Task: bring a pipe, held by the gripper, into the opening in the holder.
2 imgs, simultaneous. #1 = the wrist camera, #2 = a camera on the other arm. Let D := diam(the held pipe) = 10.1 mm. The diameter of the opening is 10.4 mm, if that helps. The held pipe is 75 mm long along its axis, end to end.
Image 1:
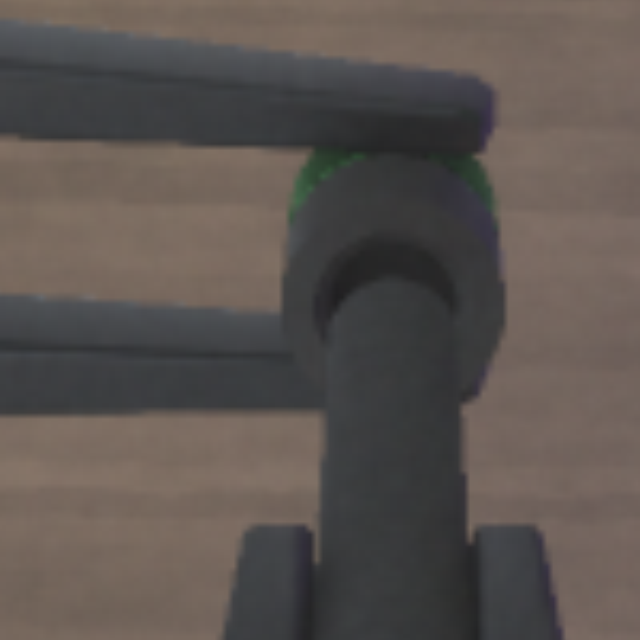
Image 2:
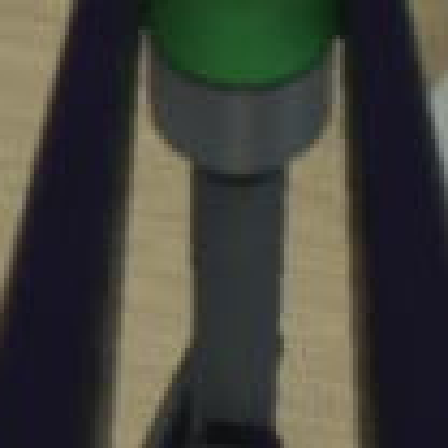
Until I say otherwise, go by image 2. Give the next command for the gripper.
It's lined up and straight, so guide it straight in.
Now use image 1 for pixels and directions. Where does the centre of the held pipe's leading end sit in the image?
(393, 340)
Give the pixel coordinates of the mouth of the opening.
(393, 308)
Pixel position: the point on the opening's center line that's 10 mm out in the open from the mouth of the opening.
(393, 353)
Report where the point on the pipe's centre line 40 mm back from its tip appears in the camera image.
(392, 557)
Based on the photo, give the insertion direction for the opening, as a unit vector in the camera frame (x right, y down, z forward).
[0.00, -0.46, 0.89]
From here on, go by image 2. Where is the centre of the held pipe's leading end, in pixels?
(239, 145)
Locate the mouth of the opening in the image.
(240, 99)
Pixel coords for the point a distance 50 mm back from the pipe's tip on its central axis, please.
(234, 407)
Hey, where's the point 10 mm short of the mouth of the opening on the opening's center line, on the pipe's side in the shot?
(238, 162)
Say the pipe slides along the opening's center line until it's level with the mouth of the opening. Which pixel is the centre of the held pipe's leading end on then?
(240, 99)
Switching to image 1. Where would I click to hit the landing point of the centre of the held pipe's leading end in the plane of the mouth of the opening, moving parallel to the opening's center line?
(393, 308)
